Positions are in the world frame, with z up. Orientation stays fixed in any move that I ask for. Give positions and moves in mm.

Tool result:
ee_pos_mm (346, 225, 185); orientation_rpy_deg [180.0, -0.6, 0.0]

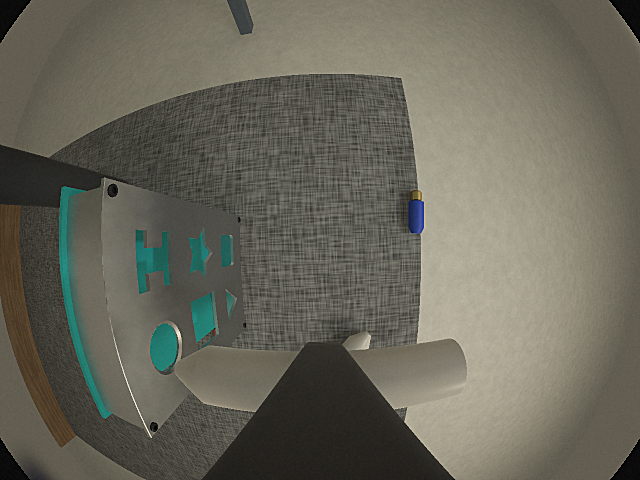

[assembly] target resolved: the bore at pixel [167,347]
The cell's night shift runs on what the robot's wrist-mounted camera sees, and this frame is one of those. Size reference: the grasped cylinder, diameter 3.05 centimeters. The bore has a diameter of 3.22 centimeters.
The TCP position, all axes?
(346, 225, 185)
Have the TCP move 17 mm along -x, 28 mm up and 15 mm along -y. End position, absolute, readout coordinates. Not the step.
(329, 210, 213)
